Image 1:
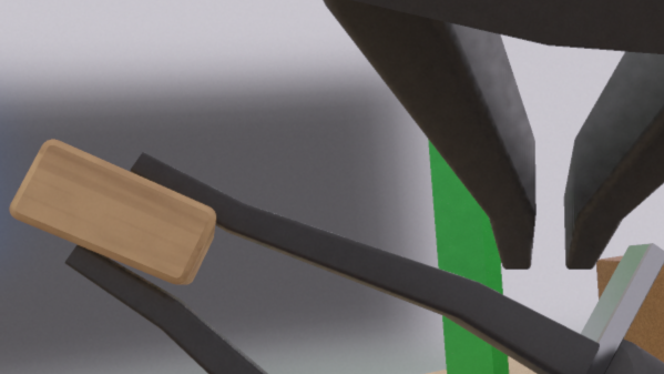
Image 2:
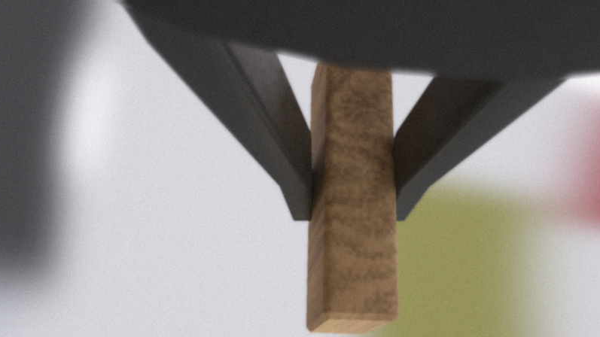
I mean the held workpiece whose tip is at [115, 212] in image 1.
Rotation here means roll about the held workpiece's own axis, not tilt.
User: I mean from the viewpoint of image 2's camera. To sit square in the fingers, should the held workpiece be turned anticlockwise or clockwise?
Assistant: anticlockwise
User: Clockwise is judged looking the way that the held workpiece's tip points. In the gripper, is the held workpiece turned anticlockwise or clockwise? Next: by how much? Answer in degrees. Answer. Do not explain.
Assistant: 8° clockwise
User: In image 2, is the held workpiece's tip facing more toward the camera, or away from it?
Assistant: away
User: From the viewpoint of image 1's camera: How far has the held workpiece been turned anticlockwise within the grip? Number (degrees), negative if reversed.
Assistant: 8
